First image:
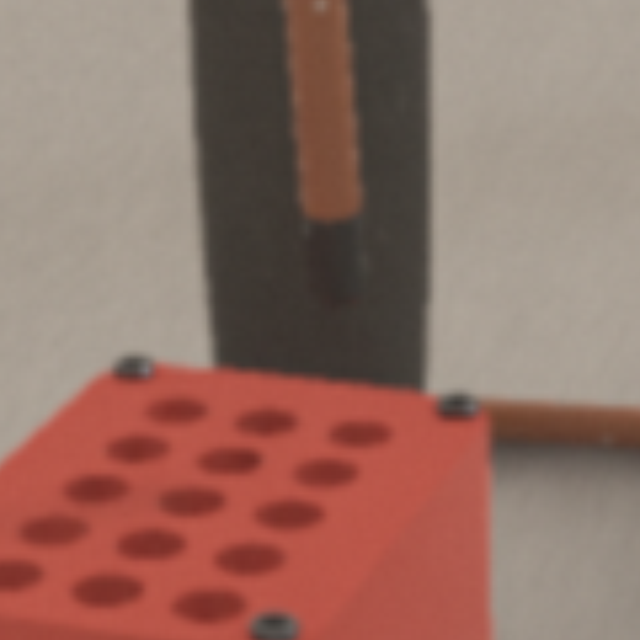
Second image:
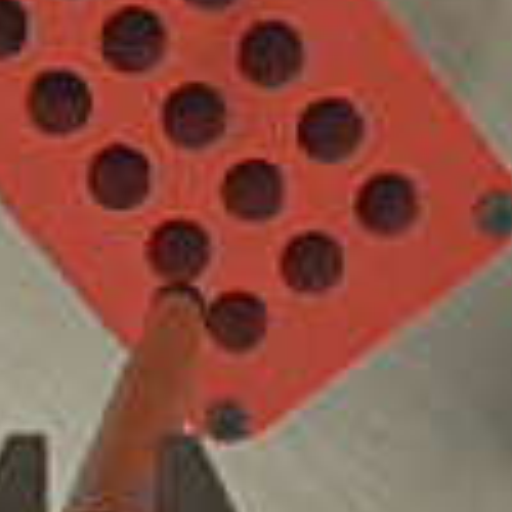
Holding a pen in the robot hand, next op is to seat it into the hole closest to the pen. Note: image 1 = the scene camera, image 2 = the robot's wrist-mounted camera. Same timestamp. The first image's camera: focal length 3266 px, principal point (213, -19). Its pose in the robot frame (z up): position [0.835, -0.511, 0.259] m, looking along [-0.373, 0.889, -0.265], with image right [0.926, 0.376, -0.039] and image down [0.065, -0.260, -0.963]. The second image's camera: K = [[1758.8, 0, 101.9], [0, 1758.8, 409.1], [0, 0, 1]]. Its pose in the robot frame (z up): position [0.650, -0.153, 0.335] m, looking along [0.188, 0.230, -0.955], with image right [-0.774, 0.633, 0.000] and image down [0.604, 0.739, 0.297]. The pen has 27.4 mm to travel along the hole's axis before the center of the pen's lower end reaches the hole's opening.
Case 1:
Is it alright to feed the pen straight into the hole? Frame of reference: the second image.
Not yet. Swing the pen's rear end 5 degrees to the right and 6 degrees toward the bottom of the picture, pivoting on its leading end. Move the pen 1.2 mm to the right and 2.5 mm toward the top of the picture. Then push it straight in.
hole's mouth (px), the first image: (325, 473)
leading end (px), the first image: (338, 295)
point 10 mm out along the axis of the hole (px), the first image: (323, 409)
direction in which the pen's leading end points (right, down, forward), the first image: [0.08, 0.92, 0.38]
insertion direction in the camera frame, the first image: [0.04, 0.96, 0.27]
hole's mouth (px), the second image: (178, 250)
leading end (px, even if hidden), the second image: (178, 307)
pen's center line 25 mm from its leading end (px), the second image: (169, 335)
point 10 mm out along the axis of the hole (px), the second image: (181, 264)
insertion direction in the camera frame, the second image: [0.00, -0.30, 0.95]
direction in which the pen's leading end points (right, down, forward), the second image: [0.09, -0.20, 0.98]
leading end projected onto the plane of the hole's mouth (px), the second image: (171, 265)
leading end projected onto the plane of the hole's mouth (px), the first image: (344, 472)
